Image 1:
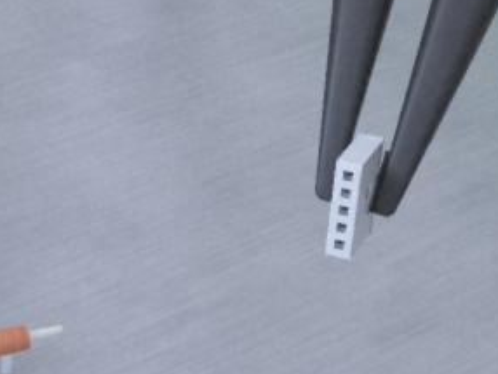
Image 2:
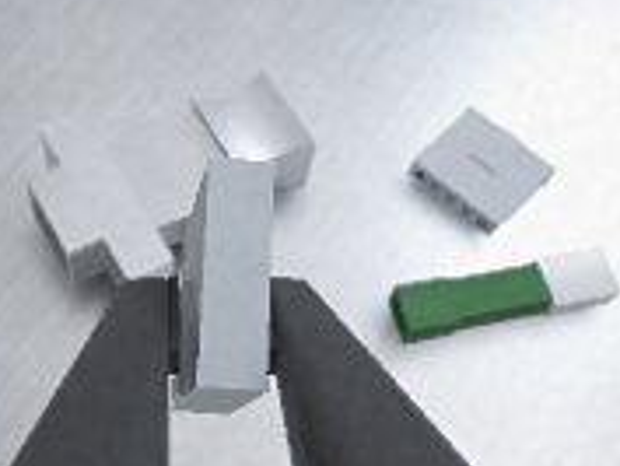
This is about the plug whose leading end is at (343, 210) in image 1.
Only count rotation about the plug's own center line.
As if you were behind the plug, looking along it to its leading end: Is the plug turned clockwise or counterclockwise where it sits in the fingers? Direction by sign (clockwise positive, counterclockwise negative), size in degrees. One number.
4
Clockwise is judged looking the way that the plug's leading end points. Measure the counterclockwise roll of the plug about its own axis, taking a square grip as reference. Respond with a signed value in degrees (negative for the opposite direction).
-4
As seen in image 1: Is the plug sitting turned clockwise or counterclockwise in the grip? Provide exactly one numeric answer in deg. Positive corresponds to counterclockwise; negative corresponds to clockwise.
4
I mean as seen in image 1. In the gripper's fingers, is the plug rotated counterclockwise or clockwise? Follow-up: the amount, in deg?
4 degrees counterclockwise
